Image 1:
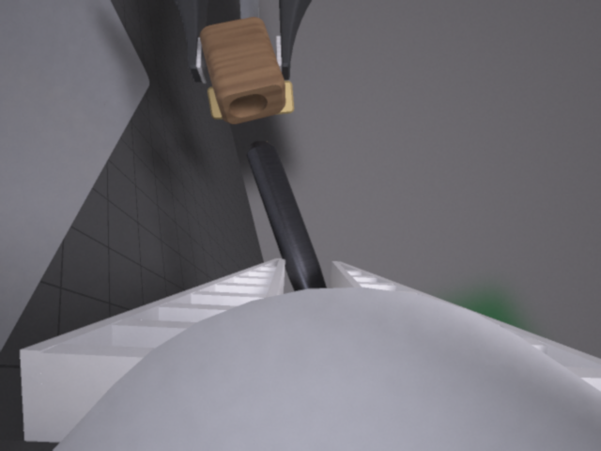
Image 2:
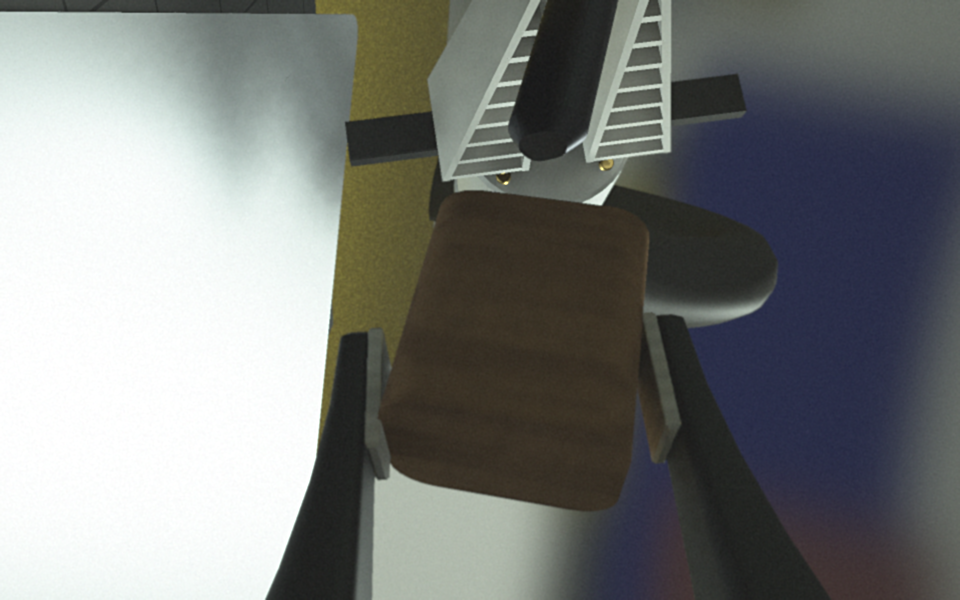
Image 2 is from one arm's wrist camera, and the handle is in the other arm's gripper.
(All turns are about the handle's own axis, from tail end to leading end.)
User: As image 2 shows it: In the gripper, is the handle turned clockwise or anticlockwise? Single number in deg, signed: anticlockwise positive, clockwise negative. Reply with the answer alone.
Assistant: 29

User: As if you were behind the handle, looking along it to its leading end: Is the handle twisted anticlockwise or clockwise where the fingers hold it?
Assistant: clockwise

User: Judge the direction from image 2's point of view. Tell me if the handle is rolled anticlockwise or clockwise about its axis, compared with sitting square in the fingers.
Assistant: anticlockwise
